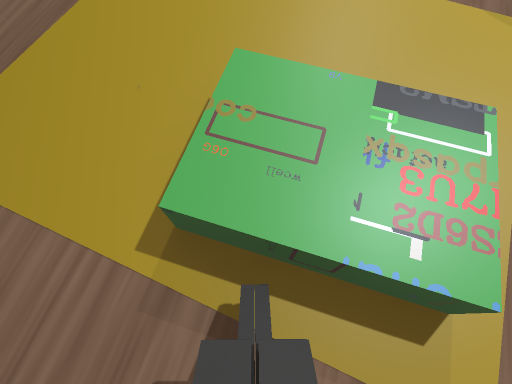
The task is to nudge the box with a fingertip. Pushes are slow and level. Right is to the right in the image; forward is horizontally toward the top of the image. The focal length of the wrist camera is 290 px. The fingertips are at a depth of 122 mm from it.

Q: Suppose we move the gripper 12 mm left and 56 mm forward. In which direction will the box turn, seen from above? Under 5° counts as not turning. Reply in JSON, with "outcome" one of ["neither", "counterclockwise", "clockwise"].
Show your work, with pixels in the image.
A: The push goes from [254, 292] to [231, 172].
In the image, it goes mostly up.
The center of mass is at [332, 169].
The push's line passes left of the center of mass.
Pushing up, left of the center of mass, turns it clockwise.
Answer: {"outcome": "clockwise"}
